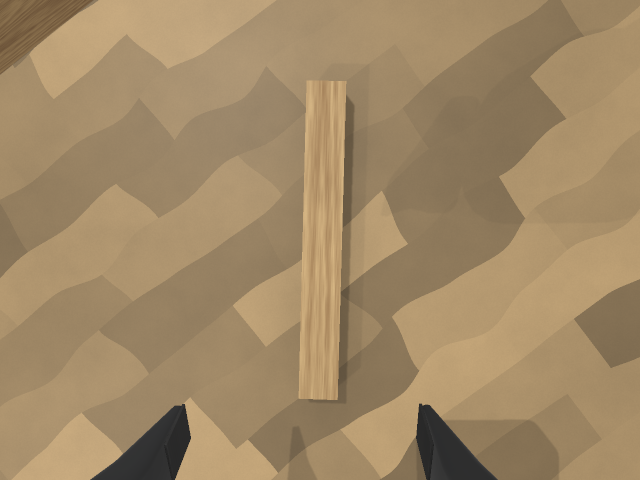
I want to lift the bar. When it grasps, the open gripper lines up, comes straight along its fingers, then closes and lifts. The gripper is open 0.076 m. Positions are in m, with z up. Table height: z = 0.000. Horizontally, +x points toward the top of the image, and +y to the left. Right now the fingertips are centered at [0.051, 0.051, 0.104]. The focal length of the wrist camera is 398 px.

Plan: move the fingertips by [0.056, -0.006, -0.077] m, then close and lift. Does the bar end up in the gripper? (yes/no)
no

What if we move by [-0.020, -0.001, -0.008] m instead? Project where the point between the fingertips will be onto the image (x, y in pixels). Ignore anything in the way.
[306, 466]

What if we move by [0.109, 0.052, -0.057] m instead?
[199, 134]

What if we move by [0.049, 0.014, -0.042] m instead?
[276, 263]

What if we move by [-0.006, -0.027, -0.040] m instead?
[371, 392]

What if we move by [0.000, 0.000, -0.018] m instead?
[305, 397]

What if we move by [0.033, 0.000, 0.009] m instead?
[299, 328]
